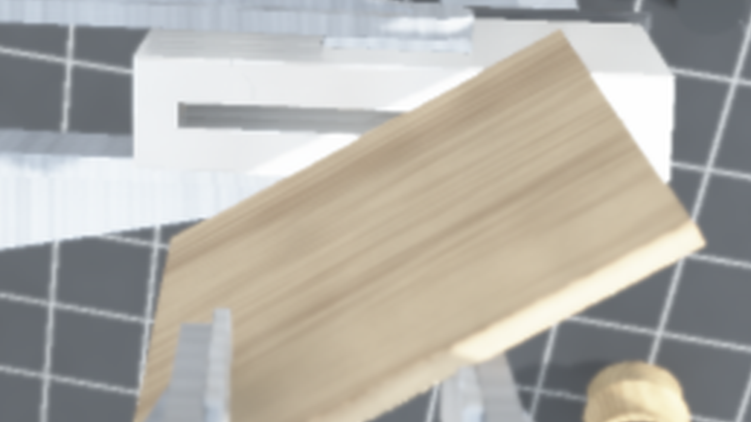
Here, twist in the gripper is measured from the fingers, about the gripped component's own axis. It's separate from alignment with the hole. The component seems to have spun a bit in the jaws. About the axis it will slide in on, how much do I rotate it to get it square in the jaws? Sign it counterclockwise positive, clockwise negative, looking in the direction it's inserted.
-31°

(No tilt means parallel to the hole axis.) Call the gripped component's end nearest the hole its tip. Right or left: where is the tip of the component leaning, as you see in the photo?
left

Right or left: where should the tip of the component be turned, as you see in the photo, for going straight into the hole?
right

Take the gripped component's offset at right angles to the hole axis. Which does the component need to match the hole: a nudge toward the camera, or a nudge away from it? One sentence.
It needs a nudge toward the camera.

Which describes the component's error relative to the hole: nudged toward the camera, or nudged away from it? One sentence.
It's nudged away from the camera.

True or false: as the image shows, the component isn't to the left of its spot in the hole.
False

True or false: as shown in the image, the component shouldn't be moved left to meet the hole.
True

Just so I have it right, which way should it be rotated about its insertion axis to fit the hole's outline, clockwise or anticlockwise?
Clockwise

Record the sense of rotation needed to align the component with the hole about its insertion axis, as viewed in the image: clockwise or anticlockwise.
clockwise
